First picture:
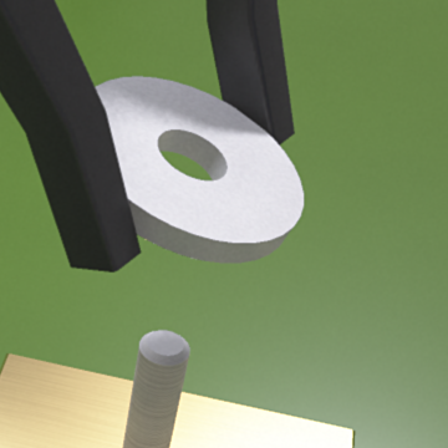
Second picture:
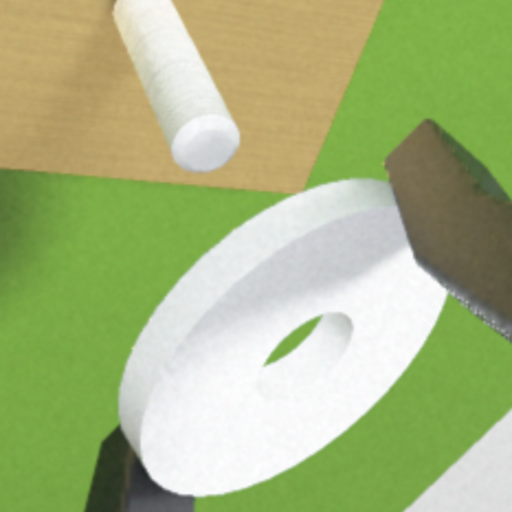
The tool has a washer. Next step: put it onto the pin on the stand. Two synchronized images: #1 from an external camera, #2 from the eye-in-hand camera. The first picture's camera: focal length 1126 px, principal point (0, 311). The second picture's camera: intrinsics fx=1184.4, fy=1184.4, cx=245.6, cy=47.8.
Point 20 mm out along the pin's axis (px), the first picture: (178, 271)
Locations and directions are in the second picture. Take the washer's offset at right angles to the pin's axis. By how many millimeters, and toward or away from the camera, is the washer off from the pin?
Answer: 3.6 mm toward the camera.
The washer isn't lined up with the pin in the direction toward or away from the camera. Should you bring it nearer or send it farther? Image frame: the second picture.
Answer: Farther
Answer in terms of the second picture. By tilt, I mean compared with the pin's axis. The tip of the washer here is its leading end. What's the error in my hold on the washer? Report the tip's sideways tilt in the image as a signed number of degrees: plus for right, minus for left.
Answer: -13°
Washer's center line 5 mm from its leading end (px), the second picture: (303, 353)
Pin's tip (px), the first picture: (165, 342)
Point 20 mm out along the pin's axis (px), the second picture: (247, 231)
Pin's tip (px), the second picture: (208, 150)
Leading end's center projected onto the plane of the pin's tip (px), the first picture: (152, 333)
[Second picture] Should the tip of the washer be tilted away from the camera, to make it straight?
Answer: Yes
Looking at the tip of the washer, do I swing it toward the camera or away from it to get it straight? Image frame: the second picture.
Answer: Away
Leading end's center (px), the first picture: (180, 176)
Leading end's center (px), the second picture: (280, 325)
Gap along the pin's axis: 41.6 mm
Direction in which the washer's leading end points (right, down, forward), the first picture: [-0.31, 0.65, 0.69]
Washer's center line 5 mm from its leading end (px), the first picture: (191, 157)
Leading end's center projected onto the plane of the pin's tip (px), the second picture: (193, 137)
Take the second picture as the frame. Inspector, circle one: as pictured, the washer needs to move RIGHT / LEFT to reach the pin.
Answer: Right
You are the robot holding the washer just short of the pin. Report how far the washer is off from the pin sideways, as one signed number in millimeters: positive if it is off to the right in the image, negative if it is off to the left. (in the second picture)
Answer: -1.3 mm
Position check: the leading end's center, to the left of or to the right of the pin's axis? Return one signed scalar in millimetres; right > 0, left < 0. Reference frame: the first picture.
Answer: -3.1
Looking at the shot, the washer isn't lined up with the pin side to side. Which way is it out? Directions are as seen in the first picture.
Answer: Left
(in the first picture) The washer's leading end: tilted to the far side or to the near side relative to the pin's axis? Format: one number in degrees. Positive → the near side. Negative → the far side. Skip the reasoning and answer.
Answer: -1
